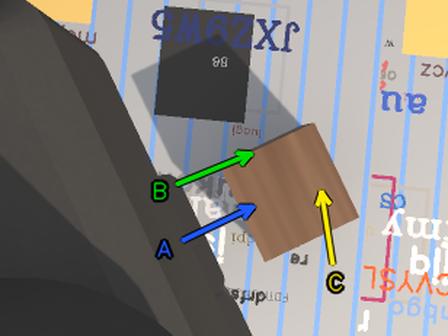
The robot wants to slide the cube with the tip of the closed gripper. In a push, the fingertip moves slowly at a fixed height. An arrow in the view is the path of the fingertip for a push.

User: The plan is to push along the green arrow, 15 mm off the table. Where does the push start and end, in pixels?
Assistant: From (177, 183) to (250, 153)

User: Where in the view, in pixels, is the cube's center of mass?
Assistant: (284, 188)

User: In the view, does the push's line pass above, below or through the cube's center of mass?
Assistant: Above it

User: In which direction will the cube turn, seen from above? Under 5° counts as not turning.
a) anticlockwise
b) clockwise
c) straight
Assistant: b
